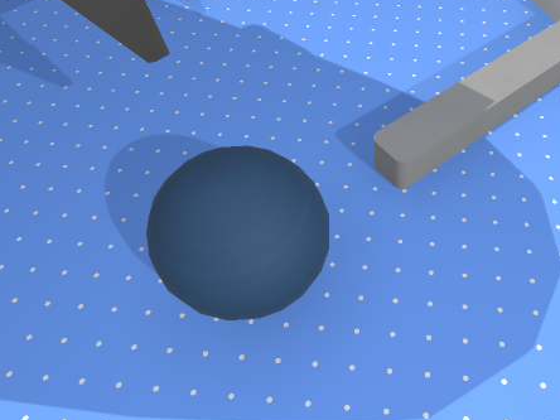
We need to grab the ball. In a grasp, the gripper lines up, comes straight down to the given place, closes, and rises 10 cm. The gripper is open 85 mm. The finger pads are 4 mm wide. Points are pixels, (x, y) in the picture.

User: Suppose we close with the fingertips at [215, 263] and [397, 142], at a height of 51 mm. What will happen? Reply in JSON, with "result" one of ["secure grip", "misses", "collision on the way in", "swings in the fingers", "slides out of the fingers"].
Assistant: {"result": "collision on the way in"}
